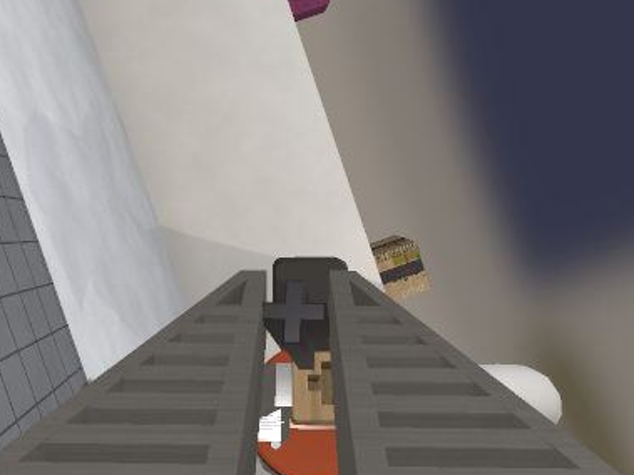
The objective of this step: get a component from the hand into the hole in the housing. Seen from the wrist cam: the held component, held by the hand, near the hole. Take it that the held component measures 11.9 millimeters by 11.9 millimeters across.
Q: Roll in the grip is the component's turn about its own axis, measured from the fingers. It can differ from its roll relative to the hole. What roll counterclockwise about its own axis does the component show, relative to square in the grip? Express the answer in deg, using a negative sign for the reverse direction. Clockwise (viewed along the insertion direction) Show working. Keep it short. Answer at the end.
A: Across its tip, its midline runs from (284, 343) to (331, 344)
Square in the fingers, that would run from (284, 344) to (331, 343)
So it's rolled about 2° clockwise
=> -2

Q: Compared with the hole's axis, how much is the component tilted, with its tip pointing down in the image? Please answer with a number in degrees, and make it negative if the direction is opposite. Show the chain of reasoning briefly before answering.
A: Tip at (307, 344)
30 mm back along its center line: (296, 318)
If it were straight, that would be at (313, 315)
The difference has a component of 2.2 px down in the image
At about 5.19 px/mm, that's 2.2 / 5.19 = 0.4 mm
Its back end leans asin(0.4 / 30) = 1° that way, so its tip points up in the image
=> -1

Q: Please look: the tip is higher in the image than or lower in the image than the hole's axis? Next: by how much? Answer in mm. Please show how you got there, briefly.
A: Tip at (307, 344), hole at (328, 382)
Gap along the axis ≈ 54.2 mm
Pushed straight in, it lands at (301, 375)
Its miss has a component of 7.2 px up in the image
Scale that way ≈ 3.28 px/mm
Offset = 7.2 / 3.28 = 2.2 mm
=> 2.2 mm higher

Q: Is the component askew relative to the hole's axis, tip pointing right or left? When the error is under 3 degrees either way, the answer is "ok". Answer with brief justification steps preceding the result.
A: Tip at (307, 344)
30 mm back along its center line: (296, 318)
If it were straight, that would be at (313, 315)
The difference has a component of 17.5 px left
At about 5.26 px/mm, that's 17.5 / 5.26 = 3.3 mm
Its back end leans asin(3.3 / 30) = 6° that way, so its tip points right
=> Right

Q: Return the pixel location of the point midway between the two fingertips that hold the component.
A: (297, 300)

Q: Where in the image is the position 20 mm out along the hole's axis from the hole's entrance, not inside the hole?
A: (333, 373)

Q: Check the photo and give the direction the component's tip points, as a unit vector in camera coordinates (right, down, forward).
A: [0.10, 0.35, 0.93]

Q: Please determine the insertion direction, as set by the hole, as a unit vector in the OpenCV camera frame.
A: [-0.01, 0.36, 0.93]

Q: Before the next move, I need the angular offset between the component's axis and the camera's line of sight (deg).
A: 10
